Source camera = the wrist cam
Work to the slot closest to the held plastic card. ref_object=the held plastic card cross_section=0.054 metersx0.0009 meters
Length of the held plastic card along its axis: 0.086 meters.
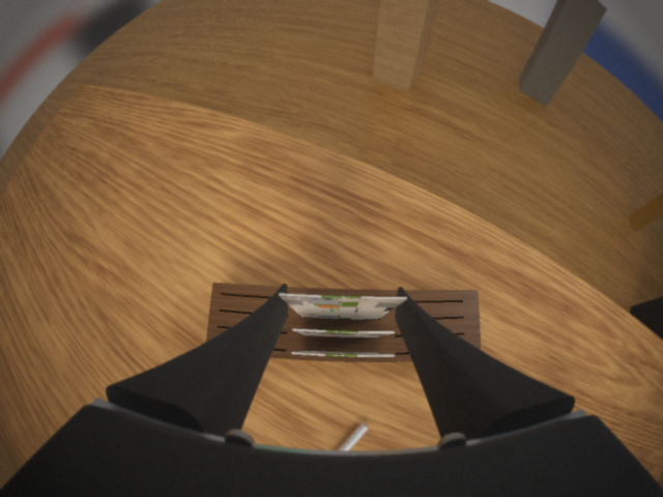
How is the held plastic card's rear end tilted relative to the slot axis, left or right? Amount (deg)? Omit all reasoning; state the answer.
0°
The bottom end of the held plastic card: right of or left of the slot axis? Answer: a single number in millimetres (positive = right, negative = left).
-1.5
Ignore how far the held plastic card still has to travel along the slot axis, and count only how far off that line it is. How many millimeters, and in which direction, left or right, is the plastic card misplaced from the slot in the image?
1.5 mm, left
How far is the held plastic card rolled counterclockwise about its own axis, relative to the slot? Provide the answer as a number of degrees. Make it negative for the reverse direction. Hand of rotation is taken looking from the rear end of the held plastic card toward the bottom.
0
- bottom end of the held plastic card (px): (340, 318)
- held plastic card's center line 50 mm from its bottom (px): (341, 308)
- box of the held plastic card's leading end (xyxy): [304, 316, 375, 319]
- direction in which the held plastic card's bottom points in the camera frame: [0.01, 0.34, 0.94]
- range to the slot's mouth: 20.3 cm
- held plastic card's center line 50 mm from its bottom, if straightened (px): (341, 308)
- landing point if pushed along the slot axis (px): (339, 318)
